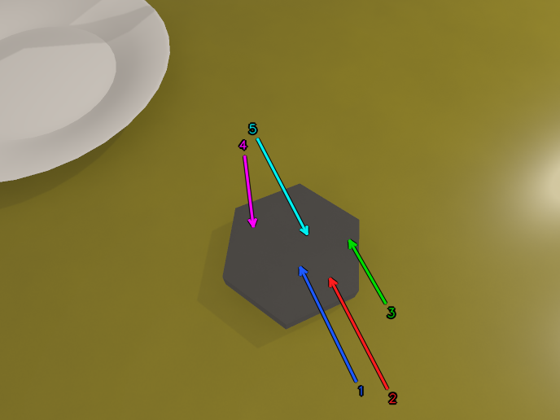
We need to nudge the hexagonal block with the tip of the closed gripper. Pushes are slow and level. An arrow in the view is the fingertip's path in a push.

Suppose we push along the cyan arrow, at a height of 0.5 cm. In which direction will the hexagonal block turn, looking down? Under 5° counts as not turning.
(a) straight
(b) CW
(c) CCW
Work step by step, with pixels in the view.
The push goes from (257, 139) to (306, 233).
In the view, it goes mostly down.
The center of mass is at (293, 251).
The push's line passes right of the center of mass.
Pushing down, right of the center of mass, turns it clockwise.
Answer: b
